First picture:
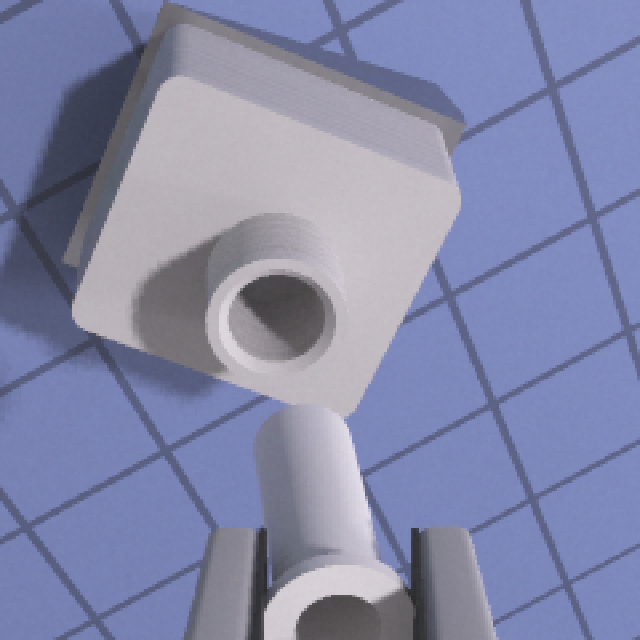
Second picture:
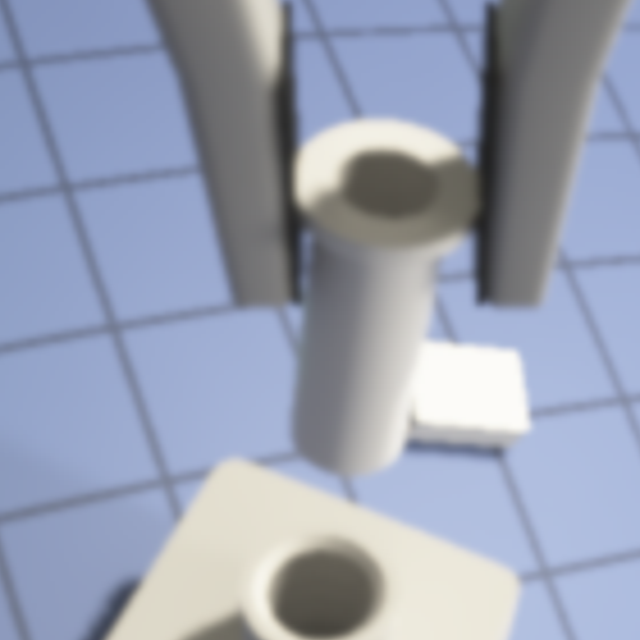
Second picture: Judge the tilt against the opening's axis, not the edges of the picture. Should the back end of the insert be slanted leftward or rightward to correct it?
It should be slanted leftward.

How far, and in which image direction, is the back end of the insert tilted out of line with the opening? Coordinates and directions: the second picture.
3.4° to the right

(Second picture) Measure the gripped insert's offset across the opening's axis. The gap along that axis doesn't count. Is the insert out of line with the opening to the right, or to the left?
right

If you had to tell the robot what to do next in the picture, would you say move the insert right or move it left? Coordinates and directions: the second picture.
I'd say move it left.

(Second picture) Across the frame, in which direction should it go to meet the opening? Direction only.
left
